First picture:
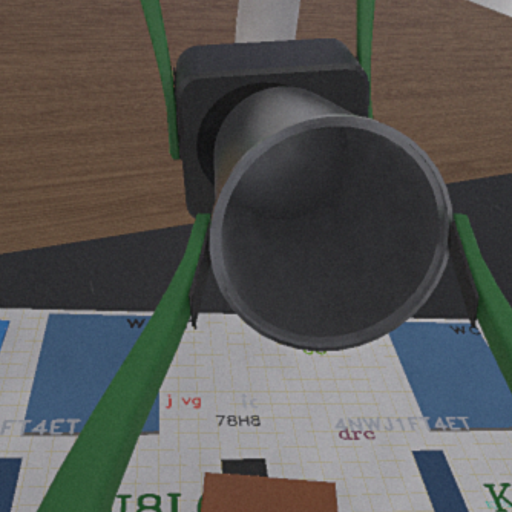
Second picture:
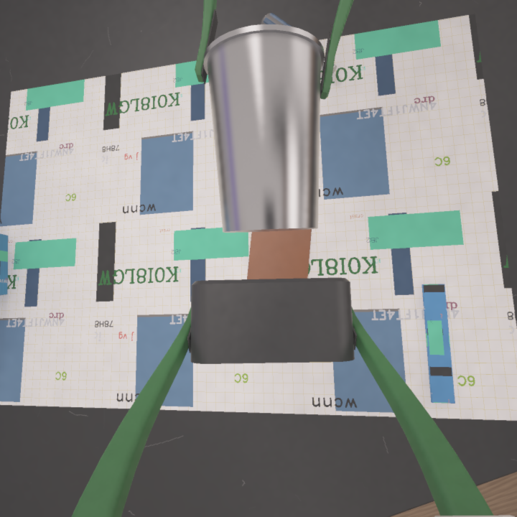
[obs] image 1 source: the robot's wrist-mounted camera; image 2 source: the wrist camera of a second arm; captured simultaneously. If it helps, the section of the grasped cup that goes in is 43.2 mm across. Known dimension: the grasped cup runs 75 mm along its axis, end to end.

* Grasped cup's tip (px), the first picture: (283, 155)
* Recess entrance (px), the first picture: (263, 145)
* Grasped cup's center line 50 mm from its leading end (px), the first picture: (313, 203)
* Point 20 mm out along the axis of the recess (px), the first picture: (270, 170)
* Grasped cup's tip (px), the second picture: (270, 230)
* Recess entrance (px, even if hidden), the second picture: (279, 283)
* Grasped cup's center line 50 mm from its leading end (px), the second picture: (265, 118)
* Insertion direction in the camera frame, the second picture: [0.02, 0.99, -0.14]
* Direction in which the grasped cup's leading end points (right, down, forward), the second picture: [0.04, 1.00, 0.06]
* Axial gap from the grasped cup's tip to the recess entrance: 24 mm
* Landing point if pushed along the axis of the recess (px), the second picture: (271, 282)
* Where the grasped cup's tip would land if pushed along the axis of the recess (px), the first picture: (274, 125)
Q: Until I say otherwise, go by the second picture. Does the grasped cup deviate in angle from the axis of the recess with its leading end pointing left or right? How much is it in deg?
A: Right, 0.7°
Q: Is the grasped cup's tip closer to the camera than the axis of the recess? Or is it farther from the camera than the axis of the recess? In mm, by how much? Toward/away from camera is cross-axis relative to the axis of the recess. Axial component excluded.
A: Closer, 7 mm
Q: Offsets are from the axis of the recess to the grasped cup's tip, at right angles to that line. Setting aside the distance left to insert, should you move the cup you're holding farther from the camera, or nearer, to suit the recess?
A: Farther
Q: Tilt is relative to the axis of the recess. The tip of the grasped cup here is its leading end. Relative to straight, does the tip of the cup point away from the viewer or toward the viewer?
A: away
